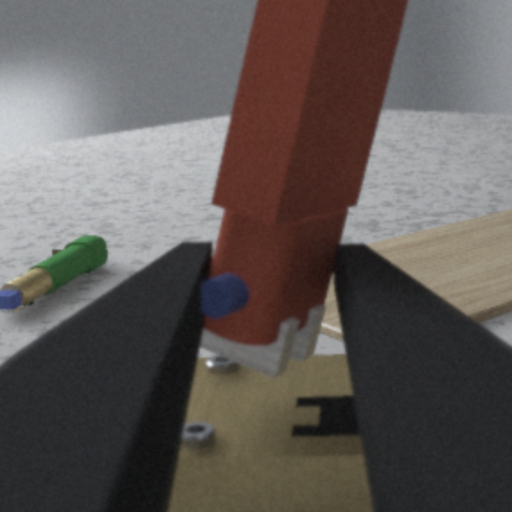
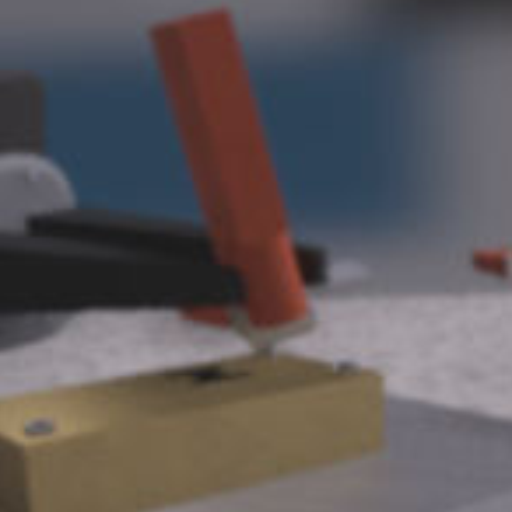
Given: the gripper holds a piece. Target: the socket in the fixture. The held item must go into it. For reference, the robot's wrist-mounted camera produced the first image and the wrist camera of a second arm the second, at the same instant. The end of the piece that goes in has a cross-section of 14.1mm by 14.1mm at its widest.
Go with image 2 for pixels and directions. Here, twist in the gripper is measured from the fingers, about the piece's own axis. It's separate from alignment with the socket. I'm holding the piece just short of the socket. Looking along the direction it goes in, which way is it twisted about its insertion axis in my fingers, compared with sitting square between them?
Clockwise

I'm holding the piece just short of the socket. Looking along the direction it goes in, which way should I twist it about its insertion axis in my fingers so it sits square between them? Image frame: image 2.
Counterclockwise

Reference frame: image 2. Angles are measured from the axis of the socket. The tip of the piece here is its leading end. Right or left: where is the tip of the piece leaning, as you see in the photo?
right

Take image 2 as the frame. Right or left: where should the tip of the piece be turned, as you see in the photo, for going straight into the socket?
left

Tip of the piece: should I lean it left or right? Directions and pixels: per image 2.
Left.

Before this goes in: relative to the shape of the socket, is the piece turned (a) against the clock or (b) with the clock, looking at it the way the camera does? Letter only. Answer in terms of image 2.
b

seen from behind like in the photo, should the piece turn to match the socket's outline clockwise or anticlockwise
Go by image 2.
anticlockwise

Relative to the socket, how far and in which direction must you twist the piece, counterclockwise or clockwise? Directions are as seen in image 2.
Twist it 22° counterclockwise.

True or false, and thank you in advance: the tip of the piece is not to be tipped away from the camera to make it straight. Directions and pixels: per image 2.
True

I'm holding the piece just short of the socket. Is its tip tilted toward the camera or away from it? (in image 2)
Away from the camera.

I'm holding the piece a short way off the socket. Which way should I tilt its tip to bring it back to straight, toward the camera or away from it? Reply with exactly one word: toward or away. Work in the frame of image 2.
toward

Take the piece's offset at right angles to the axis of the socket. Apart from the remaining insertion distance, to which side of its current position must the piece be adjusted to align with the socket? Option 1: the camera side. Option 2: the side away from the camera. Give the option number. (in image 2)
1

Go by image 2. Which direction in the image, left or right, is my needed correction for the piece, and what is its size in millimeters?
Left, 14.9 mm
